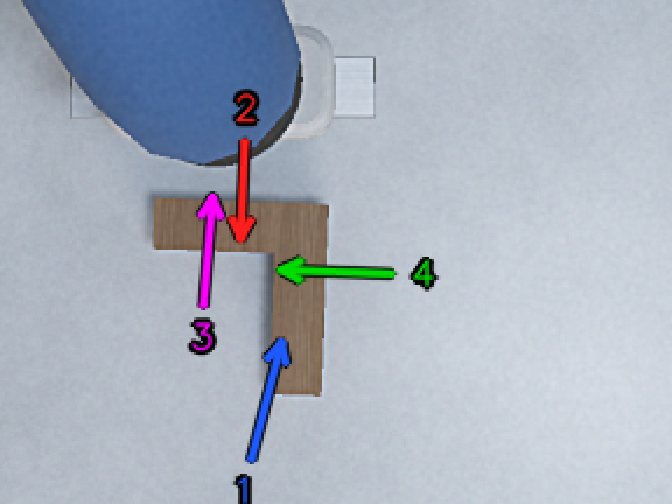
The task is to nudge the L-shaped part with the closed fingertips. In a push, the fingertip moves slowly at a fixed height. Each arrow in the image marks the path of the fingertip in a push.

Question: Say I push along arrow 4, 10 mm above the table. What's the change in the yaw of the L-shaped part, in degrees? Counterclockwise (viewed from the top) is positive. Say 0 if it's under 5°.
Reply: 0
